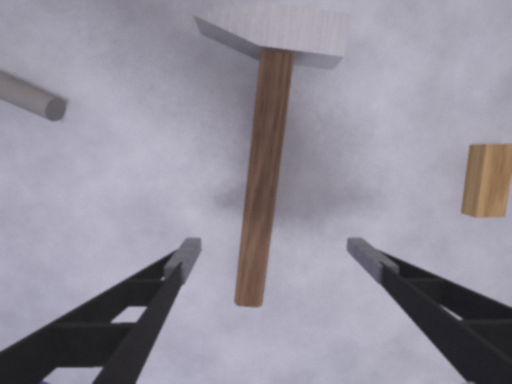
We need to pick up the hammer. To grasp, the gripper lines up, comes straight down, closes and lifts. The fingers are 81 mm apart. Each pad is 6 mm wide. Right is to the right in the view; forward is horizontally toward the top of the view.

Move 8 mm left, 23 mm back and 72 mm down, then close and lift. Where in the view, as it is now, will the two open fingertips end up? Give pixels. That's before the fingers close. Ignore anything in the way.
(210, 237) and (303, 237)

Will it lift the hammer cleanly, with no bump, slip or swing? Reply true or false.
false

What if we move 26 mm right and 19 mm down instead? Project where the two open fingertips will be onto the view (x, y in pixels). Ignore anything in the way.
(248, 232) and (374, 232)

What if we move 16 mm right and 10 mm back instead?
(230, 260) and (372, 260)

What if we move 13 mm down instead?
(206, 236) and (338, 236)

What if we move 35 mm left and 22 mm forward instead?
(135, 206) and (285, 206)
